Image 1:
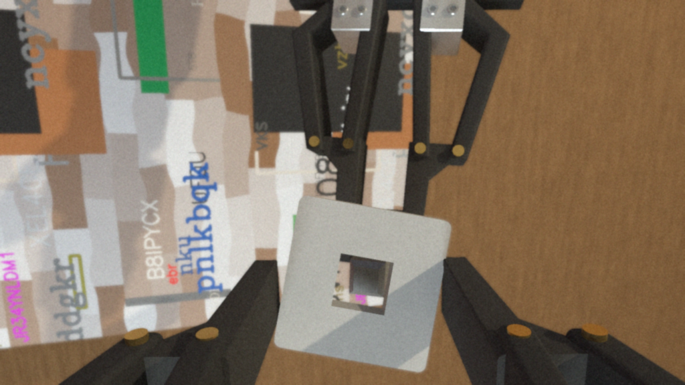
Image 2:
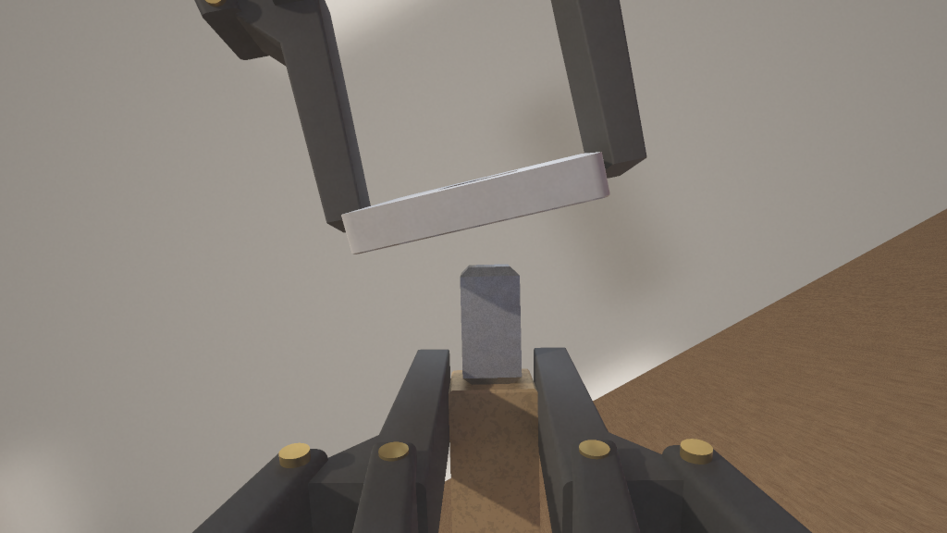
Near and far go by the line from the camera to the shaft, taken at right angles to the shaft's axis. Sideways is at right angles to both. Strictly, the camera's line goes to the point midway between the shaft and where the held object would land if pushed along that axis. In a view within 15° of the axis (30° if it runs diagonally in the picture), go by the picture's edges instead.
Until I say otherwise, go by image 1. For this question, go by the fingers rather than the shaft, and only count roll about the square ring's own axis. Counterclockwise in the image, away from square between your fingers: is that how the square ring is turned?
No
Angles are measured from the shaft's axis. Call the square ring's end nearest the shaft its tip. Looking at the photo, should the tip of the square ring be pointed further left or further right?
It should be pointed further right.
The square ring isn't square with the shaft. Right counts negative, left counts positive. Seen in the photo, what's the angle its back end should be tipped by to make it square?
9°
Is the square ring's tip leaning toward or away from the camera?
It's leaning away from the camera.
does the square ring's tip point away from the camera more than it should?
yes
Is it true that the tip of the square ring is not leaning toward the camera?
Yes
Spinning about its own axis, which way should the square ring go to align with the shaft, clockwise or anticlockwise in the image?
It should go anticlockwise.
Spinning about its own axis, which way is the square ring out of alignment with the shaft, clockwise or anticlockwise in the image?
It's out clockwise.
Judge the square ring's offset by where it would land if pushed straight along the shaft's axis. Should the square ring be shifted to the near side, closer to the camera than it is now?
No
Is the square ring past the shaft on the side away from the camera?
No
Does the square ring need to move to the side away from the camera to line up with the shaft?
Yes
